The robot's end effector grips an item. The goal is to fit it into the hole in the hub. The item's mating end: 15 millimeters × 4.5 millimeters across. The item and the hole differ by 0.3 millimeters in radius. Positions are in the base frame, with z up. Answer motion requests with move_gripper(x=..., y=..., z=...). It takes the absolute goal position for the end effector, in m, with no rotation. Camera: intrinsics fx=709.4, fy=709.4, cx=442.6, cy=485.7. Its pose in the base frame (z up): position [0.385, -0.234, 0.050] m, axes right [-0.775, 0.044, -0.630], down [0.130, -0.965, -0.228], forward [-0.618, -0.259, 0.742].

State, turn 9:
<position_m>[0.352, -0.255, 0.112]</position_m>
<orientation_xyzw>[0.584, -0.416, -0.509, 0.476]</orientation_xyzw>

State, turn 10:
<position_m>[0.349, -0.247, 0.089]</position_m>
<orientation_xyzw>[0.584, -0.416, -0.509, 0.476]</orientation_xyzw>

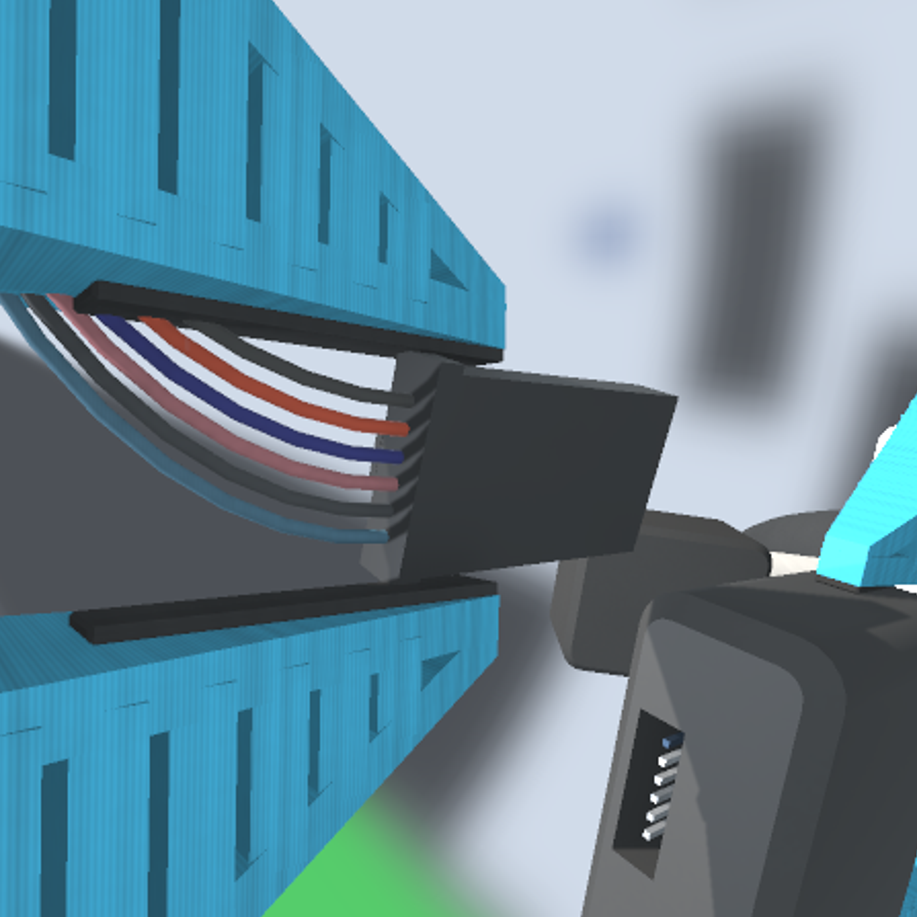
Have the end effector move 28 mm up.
move_gripper(x=0.349, y=-0.247, z=0.117)
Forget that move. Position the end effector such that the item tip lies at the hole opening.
move_gripper(x=0.351, y=-0.278, z=0.083)
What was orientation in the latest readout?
[0.584, -0.416, -0.509, 0.476]
